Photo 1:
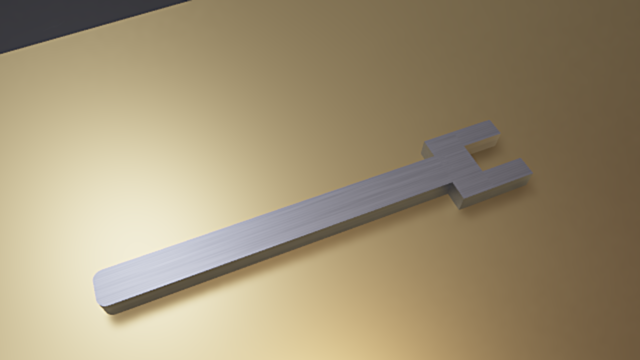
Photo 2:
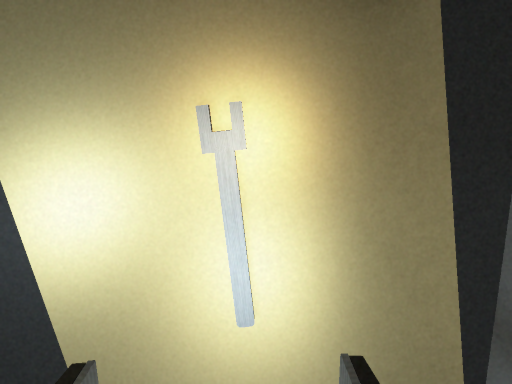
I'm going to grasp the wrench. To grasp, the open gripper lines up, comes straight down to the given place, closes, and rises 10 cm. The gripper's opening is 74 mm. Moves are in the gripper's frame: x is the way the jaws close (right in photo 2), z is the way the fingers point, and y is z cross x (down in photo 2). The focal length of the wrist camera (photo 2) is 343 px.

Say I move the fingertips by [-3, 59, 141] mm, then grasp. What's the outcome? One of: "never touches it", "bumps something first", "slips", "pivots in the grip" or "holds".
holds
